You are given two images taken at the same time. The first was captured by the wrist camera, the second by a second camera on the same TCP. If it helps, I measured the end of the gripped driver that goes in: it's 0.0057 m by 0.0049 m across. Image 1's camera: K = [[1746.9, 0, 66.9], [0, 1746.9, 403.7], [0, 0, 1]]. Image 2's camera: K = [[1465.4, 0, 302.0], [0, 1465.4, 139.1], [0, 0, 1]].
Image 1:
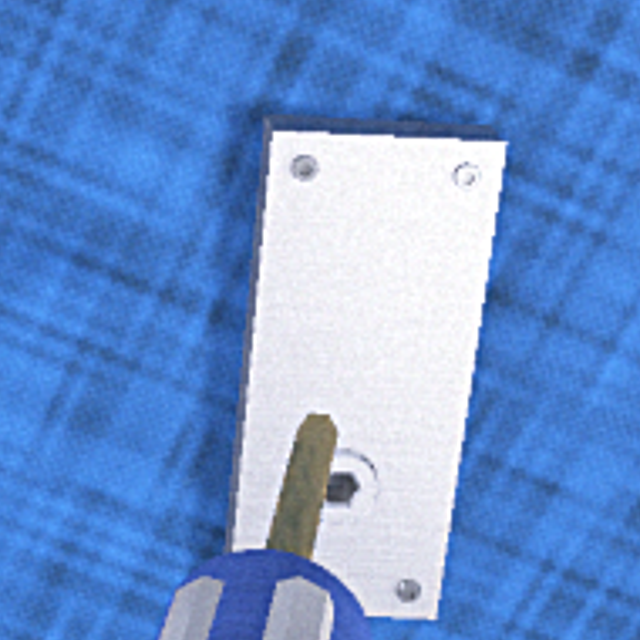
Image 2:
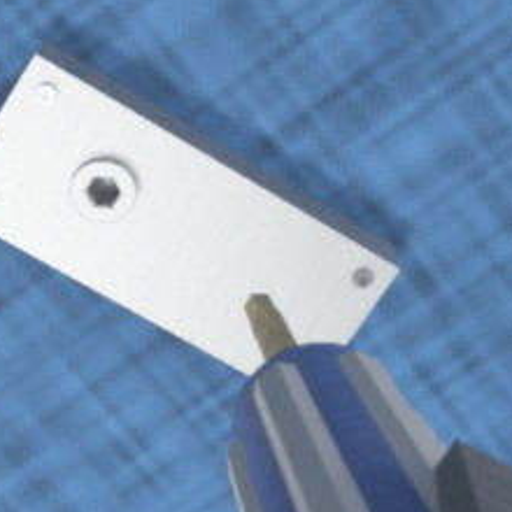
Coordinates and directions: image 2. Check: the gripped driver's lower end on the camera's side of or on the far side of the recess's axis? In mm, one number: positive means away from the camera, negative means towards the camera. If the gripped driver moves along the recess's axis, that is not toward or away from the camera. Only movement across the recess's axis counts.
+1.5
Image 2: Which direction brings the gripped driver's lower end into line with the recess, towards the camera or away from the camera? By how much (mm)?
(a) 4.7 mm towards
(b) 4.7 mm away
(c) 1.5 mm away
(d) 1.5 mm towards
d
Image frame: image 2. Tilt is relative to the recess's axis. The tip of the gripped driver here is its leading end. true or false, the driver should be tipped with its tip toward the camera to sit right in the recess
true
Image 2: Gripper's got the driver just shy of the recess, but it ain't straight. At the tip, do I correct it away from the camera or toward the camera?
Toward
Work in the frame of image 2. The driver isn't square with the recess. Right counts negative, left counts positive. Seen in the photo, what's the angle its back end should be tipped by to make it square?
5.2°
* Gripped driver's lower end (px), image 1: (318, 429)
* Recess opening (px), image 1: (339, 490)
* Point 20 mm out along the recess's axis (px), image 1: (357, 544)
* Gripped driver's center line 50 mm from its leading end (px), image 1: (278, 595)
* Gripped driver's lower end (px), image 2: (259, 306)
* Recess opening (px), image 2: (102, 192)
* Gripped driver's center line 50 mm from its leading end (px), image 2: (304, 398)
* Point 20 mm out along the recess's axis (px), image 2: (93, 231)
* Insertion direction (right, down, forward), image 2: [-0.04, -0.32, 0.95]
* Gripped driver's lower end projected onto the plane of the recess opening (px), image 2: (257, 216)
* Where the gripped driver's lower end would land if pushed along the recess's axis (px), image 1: (285, 327)
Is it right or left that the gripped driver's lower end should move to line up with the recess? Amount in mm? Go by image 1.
Right, 0.2 mm
